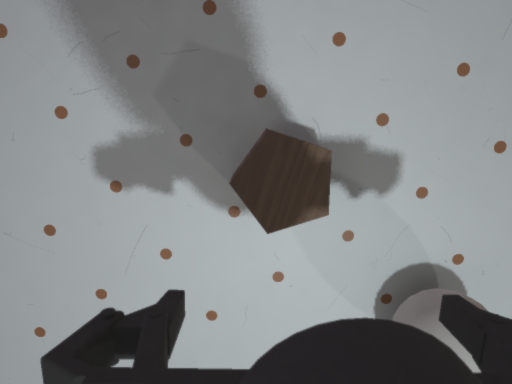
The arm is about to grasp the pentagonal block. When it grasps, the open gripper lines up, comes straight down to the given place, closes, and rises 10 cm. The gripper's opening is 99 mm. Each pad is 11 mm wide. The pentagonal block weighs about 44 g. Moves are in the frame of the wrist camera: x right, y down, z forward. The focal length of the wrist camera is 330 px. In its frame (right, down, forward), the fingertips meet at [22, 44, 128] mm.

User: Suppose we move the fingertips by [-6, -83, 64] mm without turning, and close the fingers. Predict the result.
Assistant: A finger catches its edge, and pushes it aside.
